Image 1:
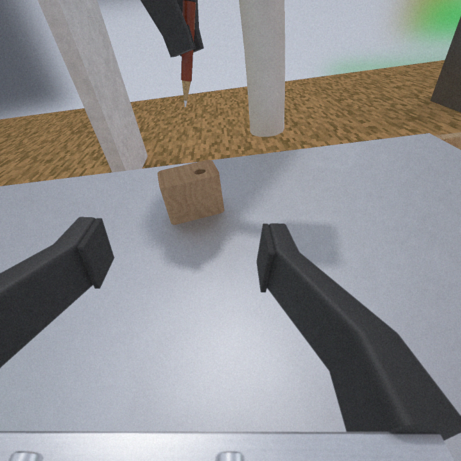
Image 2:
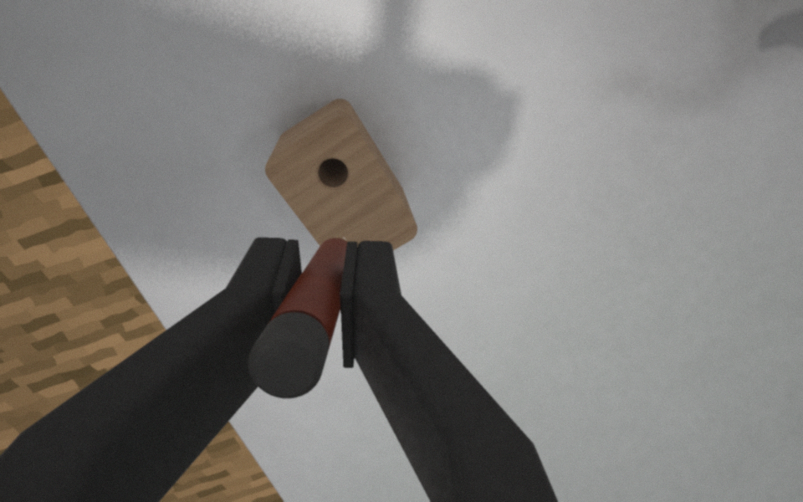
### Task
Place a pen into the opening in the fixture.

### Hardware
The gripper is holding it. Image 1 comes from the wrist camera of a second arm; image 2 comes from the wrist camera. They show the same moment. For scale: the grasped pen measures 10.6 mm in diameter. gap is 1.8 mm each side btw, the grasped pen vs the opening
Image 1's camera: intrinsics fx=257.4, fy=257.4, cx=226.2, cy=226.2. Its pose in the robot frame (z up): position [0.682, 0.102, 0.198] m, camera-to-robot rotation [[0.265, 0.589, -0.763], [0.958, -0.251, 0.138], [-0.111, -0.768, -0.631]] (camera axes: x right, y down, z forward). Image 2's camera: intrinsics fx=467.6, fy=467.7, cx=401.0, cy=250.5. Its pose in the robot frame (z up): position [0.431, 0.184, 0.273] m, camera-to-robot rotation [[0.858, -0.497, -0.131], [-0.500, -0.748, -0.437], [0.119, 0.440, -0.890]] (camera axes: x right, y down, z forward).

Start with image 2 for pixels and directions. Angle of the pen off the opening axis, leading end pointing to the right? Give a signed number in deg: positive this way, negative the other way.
6

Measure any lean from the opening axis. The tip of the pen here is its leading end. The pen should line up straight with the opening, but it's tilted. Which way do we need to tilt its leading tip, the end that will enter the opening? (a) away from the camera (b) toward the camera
b

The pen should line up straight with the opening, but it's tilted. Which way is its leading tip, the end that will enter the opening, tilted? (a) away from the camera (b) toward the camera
a

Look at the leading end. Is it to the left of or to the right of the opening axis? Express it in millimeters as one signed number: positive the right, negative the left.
4.3

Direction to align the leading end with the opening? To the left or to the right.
Left

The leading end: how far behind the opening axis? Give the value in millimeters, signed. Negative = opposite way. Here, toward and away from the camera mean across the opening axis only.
-0.5
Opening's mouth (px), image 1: (199, 171)
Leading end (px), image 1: (185, 106)
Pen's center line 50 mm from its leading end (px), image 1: (187, 48)
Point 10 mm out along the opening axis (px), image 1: (198, 163)
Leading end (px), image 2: (343, 239)
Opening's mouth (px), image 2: (333, 173)
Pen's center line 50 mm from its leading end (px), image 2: (323, 282)
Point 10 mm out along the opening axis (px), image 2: (332, 180)
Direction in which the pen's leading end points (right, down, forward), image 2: [-0.03, -0.22, 0.97]
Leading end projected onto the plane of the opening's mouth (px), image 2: (342, 172)
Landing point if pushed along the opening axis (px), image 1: (198, 172)
